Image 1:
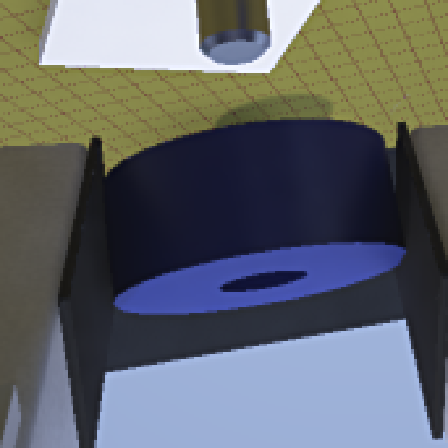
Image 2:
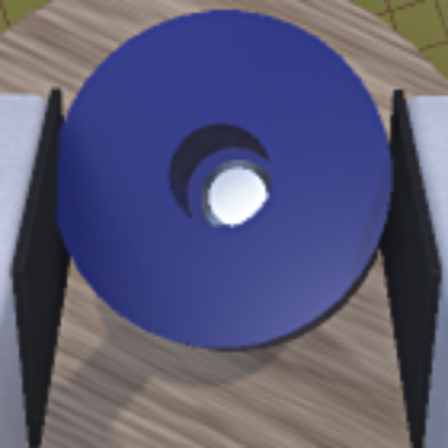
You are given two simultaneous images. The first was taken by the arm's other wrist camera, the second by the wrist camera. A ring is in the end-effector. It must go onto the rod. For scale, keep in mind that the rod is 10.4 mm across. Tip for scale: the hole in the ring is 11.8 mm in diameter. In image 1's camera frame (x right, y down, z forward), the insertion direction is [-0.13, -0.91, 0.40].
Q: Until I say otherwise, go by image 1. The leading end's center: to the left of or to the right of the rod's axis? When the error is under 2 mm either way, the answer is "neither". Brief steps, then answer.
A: Leading end at (245, 166), rod at (236, 53)
Gap along the axis ≈ 17.7 mm
Pushed straight on, it lands at (234, 50)
Its miss has a component of 2.0 px left
Scale that way ≈ 7.0 px/mm
Offset = 2.0 / 7.0 = 0.3 mm
Answer: neither

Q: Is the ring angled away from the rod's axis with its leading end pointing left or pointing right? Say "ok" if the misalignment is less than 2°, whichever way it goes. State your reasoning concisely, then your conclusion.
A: Leading end at (245, 166)
10 mm back along its center line: (256, 236)
If it were straight, that would be at (252, 235)
The difference has a component of 4.0 px right
At about 7.51 px/mm, that's 4.0 / 7.51 = 0.5 mm
Its back end leans asin(0.5 / 10) = 3° that way, so its leading end points left
Answer: Left

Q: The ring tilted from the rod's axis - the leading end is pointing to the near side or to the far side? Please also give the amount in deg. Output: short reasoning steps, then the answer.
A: Leading end at (245, 166)
10 mm back along its center line: (256, 236)
If it were straight, that would be at (252, 235)
The difference has a component of 1.5 px to the far side
At about 2.09 px/mm, that's 1.5 / 2.09 = 0.7 mm
Its back end leans asin(0.7 / 10) = 4° that way, so its leading end points to the near side
Answer: Near side, 4°
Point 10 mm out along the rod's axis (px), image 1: (242, 116)
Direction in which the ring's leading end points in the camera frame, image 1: [-0.18, -0.93, 0.33]
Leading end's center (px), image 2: (234, 194)
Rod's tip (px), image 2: (237, 196)
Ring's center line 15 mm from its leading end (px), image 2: (221, 175)
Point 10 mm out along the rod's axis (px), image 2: (234, 191)
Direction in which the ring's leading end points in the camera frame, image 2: [0.11, 0.21, 0.97]
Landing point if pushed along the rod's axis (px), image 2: (239, 203)

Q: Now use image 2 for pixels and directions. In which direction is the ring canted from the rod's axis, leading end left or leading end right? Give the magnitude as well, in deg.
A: Right, 3°

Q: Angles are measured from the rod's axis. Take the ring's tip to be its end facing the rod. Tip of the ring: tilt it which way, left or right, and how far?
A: 3° to the left
